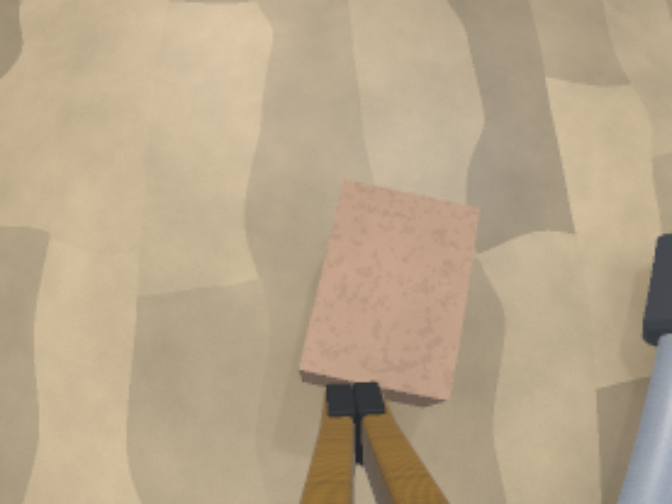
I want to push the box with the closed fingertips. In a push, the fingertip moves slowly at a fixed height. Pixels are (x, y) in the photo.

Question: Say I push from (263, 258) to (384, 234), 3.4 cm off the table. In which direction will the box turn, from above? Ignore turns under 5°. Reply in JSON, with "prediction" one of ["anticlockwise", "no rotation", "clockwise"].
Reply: {"prediction": "clockwise"}

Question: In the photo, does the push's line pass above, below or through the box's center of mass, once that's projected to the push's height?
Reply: Above it

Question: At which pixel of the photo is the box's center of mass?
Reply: (387, 301)

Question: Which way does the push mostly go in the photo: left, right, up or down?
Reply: right
